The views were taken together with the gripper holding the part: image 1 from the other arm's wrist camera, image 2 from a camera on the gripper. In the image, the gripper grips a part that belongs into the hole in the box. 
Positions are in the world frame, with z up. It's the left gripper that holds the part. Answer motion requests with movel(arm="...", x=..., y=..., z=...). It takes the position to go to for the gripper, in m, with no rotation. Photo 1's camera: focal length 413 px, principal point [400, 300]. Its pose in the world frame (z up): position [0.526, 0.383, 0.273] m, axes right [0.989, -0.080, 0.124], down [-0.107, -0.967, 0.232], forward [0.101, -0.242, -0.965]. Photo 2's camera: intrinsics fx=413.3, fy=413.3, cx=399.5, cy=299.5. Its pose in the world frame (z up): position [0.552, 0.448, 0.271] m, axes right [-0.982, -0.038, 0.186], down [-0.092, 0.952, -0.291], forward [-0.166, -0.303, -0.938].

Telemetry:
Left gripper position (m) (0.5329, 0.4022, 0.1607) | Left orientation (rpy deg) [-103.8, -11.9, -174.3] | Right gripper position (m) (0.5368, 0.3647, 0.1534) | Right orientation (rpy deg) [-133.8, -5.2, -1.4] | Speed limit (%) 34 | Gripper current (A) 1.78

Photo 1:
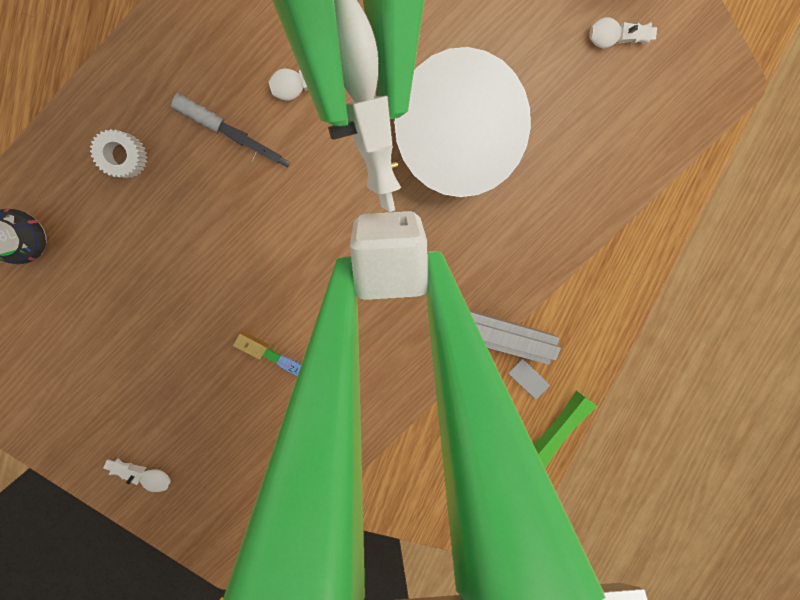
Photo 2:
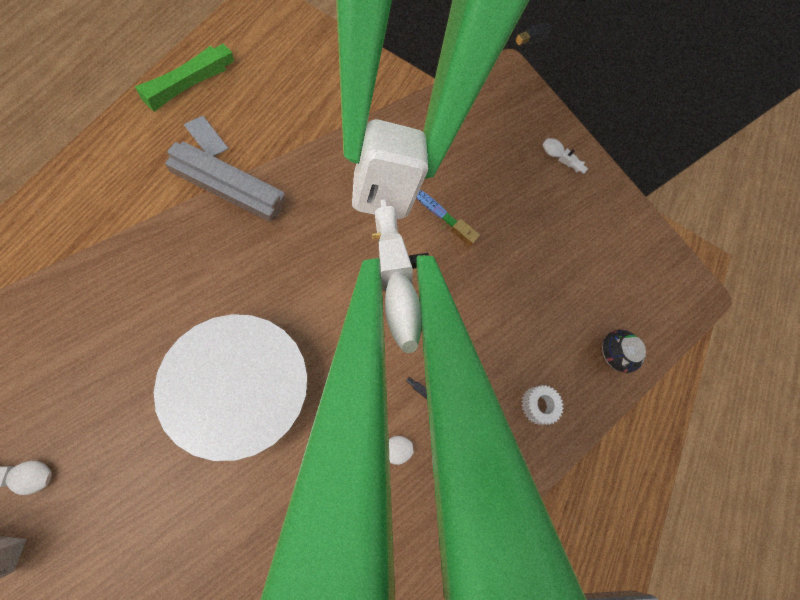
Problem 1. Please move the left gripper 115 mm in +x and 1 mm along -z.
movel(arm="left", x=0.6479, y=0.4022, z=0.1597)
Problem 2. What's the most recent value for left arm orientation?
[-103.8, -11.9, -174.3]
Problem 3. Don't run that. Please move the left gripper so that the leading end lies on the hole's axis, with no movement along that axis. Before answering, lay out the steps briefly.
Now at (0.5329, 0.4022, 0.1607)
Move by (0.0039, -0.0005, 0.0018)
x: 0.5329 + 0.0039 = 0.5368
y: 0.4022 - 0.0005 = 0.4017
z: 0.1607 + 0.0018 = 0.1625
Answer: movel(arm="left", x=0.5368, y=0.4017, z=0.1625)
